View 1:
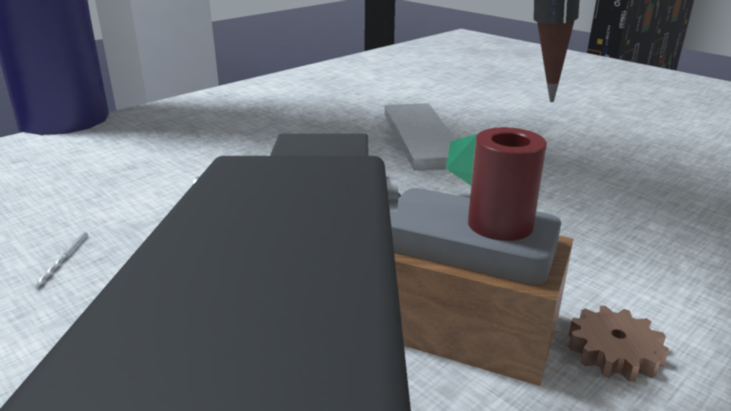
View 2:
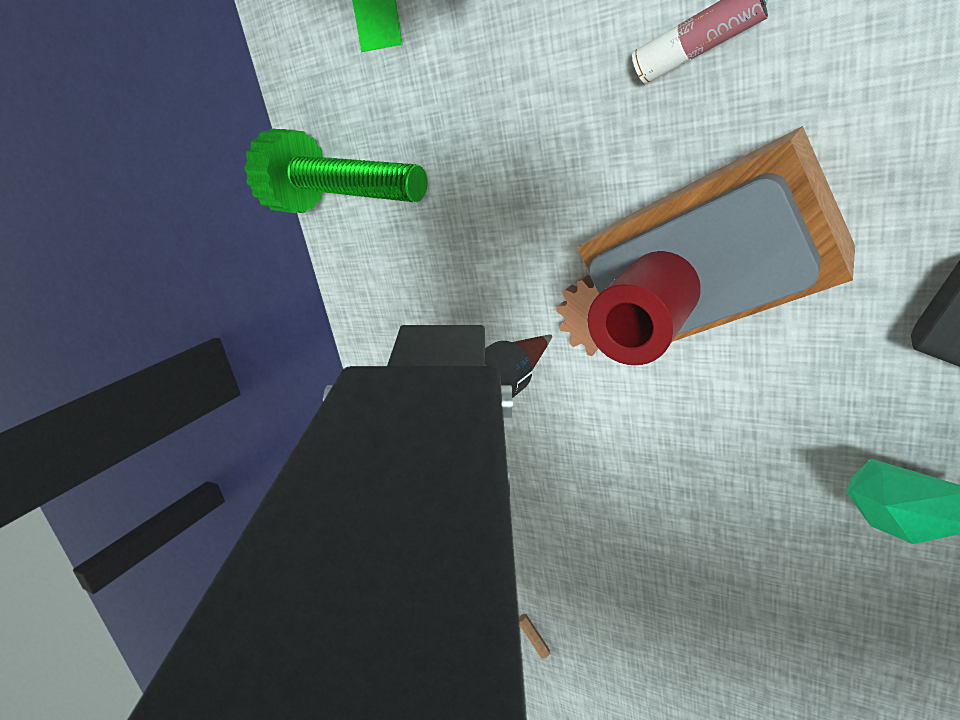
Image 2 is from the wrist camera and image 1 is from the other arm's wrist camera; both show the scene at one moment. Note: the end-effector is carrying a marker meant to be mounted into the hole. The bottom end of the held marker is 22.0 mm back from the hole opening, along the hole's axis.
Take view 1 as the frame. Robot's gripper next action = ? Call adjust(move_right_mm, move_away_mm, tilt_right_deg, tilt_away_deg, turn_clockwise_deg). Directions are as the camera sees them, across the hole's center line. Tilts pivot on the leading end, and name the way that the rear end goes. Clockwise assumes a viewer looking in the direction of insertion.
adjust(-13.6, 13.1, 6, 4, 0)
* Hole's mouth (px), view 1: (511, 139)
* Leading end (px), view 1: (551, 101)
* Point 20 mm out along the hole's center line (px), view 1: (517, 93)
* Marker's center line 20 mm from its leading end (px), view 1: (554, 50)
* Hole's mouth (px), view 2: (628, 326)
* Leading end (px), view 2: (550, 336)
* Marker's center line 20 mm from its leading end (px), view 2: (524, 354)
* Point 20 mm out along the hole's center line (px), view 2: (608, 349)
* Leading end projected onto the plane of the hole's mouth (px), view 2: (576, 313)
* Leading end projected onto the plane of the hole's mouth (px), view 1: (543, 154)
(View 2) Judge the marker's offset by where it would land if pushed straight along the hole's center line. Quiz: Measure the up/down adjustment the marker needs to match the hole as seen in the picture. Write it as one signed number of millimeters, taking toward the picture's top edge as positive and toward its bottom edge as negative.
-0.7 mm
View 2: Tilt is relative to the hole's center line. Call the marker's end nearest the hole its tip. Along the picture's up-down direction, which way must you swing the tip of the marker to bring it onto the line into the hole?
Upward
